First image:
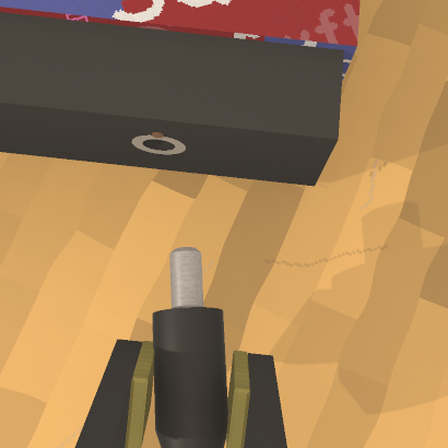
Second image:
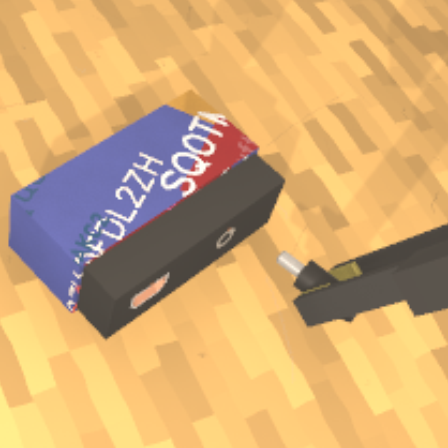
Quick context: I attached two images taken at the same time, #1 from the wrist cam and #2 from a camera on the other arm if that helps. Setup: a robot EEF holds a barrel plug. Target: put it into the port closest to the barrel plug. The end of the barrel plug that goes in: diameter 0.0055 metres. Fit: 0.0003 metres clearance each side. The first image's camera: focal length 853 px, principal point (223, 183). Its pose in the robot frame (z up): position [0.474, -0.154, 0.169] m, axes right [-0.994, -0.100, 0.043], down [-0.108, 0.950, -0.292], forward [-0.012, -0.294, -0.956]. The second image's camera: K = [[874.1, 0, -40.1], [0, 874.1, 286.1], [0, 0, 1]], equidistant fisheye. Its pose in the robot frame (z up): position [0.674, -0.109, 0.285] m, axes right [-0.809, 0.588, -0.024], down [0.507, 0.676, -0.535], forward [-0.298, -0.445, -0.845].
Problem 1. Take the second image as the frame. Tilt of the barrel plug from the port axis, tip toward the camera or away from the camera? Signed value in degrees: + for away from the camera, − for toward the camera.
-5.4
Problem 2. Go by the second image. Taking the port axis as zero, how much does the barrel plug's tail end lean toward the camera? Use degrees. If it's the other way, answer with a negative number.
-5.4
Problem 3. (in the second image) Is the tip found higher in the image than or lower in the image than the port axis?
higher
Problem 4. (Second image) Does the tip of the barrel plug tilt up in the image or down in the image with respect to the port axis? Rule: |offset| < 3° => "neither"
down
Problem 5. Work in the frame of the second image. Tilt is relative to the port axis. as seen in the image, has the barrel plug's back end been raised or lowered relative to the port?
it's been raised.
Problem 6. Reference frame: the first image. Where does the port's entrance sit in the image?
(158, 144)
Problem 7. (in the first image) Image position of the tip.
(185, 249)
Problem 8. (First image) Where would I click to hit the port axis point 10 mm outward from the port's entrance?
(152, 195)
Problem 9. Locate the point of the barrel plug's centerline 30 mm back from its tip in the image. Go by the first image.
(192, 428)
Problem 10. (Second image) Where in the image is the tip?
(279, 255)
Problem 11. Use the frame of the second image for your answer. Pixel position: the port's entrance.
(225, 238)
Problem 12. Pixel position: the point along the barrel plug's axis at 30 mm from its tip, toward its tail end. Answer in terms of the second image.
(342, 303)
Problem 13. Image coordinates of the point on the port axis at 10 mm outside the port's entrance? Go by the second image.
(243, 255)
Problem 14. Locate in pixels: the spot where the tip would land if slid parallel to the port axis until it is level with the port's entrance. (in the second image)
(241, 219)
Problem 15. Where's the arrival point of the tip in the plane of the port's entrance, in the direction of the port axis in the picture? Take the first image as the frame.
(198, 138)
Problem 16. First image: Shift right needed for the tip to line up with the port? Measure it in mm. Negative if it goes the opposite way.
-7
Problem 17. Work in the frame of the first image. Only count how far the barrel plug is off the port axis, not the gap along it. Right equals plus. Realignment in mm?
-7 mm
